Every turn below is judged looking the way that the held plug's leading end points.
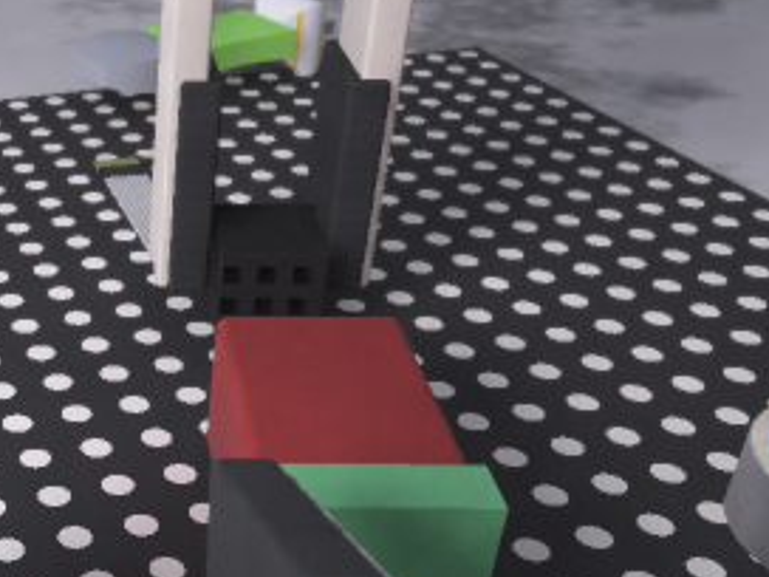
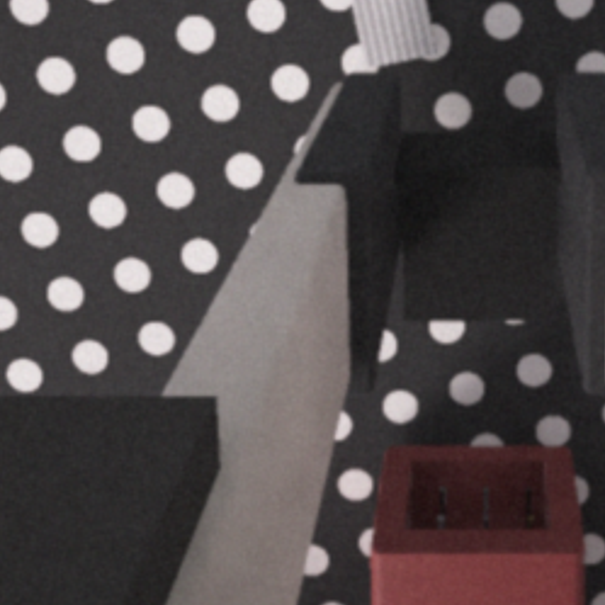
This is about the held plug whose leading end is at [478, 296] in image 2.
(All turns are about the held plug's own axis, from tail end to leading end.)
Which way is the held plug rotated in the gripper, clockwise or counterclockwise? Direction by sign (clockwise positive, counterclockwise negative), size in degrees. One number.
-1

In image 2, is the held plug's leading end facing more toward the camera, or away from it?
away

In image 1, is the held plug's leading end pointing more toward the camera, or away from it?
toward
